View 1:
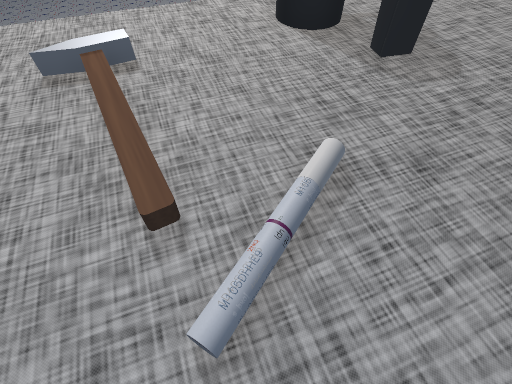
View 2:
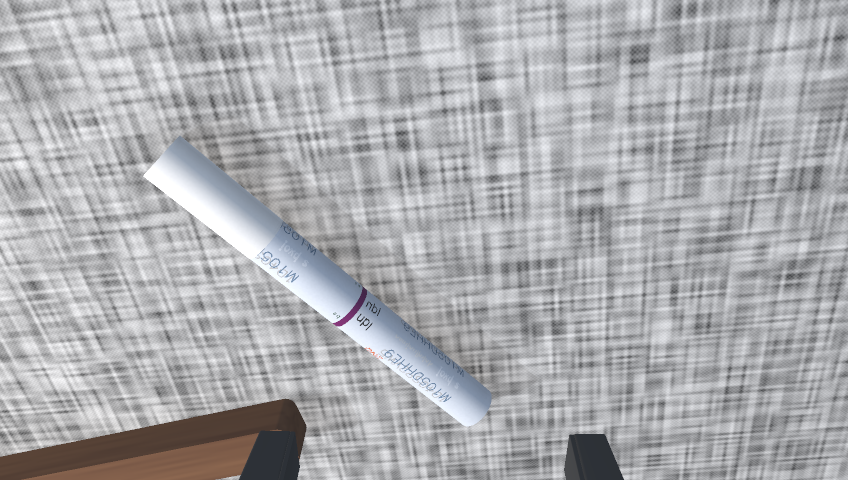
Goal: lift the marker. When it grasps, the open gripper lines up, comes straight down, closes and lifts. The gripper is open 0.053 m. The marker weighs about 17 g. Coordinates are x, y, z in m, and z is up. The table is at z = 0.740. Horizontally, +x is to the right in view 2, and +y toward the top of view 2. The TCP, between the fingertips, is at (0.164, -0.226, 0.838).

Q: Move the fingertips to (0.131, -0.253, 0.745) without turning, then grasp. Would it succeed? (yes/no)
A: yes

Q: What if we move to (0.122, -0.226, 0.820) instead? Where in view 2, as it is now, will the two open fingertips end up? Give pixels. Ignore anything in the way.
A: (122, 383) and (360, 385)

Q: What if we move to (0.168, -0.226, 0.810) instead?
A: (335, 356) and (562, 357)

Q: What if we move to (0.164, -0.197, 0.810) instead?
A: (309, 249) and (557, 250)

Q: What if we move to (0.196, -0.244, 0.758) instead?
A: (448, 294) and (616, 295)

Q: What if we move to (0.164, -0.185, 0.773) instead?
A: (328, 132) and (538, 133)
